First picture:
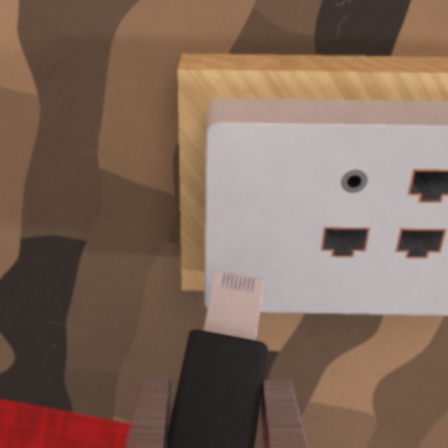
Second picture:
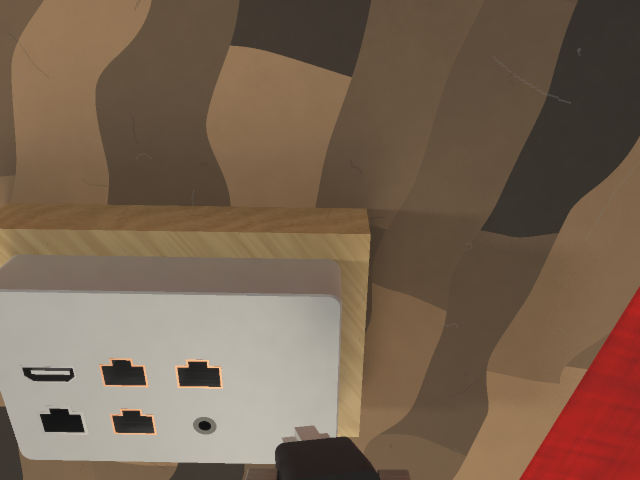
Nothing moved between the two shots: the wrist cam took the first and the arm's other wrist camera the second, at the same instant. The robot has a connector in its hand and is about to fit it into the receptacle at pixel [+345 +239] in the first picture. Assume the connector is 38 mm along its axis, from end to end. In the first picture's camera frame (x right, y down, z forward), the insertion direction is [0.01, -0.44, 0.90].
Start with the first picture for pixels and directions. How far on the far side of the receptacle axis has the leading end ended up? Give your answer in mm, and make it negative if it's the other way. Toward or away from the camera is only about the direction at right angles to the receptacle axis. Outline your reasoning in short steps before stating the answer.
The first picture: leading end at x=239, y=278, receptacle at x=345, y=239
The second picture: leading end at x=305, y=448, receptacle at x=199, y=377
Let g be the gap along the axis, d the offset away from the first picture's camera, and s the offset to the right in the first picture
s ≈ -29.2 mm
In the first picture it looks 0.5 mm out along the axis: 0.6 g + 0.79 d + 0.13 s = 0.5
In the second picture it looks 9.7 mm out along the axis: 0.67 g - 0.6 d + 0.42 s = 9.7
Solving: g = 22.4 mm, d = -11.6 mm
So: -11.6

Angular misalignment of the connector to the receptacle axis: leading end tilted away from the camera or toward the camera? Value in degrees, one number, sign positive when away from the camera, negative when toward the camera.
-29

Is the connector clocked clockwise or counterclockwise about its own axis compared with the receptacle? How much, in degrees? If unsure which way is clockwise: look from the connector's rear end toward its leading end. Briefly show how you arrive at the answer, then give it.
Across its leading end, its midline runs from x=216, y=274 to x=263, y=282
Matched to the receptacle, that would run from x=216, y=274 to x=263, y=283
So it's rolled about 1° counterclockwise
So: Counterclockwise, 1°

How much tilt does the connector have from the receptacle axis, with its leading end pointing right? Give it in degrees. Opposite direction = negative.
+19

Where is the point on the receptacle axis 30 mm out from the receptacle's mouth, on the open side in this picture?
x=375, y=313

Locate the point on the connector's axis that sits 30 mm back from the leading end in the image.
x=216, y=413

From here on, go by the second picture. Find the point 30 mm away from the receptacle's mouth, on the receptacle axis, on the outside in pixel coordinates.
x=171, y=462

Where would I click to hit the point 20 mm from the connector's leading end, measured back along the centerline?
x=318, y=475

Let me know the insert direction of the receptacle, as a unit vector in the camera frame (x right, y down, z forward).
[0.01, -0.44, 0.90]

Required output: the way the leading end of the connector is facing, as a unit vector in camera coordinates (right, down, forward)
[-0.17, 0.10, 0.98]

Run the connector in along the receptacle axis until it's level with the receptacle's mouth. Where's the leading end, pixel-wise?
x=308, y=387

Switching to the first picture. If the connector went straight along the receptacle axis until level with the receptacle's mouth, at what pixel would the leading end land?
x=236, y=228

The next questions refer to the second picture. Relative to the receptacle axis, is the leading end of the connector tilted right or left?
Left

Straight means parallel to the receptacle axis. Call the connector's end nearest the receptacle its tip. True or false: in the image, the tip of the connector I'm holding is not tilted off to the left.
False

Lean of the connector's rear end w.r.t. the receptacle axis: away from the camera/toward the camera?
Toward
